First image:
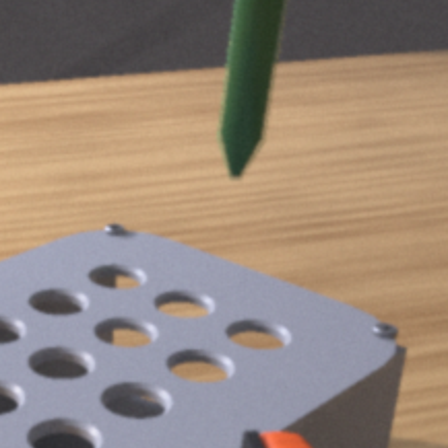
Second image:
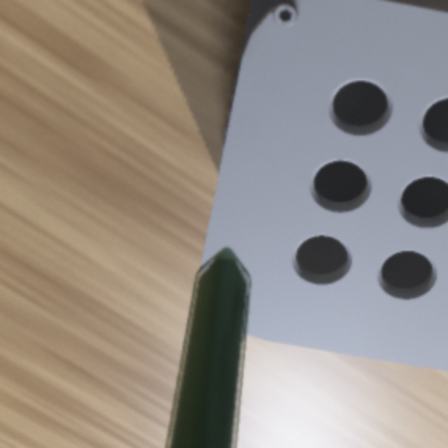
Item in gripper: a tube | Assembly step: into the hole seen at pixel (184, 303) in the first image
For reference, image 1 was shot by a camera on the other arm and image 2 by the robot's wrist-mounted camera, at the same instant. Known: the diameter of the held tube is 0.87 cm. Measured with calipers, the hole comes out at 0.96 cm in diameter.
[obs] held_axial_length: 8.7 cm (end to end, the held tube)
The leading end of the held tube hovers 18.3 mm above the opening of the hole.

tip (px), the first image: (234, 179)
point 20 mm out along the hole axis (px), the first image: (193, 200)
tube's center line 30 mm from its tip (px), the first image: (258, 17)
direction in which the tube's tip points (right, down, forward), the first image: [-0.03, 0.87, 0.49]
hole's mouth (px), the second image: (340, 186)
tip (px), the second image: (226, 252)
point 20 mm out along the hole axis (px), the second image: (342, 257)
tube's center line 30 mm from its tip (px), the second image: (209, 386)
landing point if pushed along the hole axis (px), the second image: (236, 188)
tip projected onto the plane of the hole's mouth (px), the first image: (225, 268)

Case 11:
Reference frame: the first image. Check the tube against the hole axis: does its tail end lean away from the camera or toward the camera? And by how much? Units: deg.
toward, 2 degrees

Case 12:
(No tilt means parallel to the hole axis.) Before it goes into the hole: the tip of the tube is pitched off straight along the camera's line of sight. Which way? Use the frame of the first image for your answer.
Away from the lens

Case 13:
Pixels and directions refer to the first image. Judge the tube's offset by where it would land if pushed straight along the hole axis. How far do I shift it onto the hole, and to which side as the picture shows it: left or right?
6.9 mm to the left

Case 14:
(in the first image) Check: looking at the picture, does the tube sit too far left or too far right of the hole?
Too far right

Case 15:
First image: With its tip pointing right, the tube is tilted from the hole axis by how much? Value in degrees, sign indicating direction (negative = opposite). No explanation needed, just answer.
-2

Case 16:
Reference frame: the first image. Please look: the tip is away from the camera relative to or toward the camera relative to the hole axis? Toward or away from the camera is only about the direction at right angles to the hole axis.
away

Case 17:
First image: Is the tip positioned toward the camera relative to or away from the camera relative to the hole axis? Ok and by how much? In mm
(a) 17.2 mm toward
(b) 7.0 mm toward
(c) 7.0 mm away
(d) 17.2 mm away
d

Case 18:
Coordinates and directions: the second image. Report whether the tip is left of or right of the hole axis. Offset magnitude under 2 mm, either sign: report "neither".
left
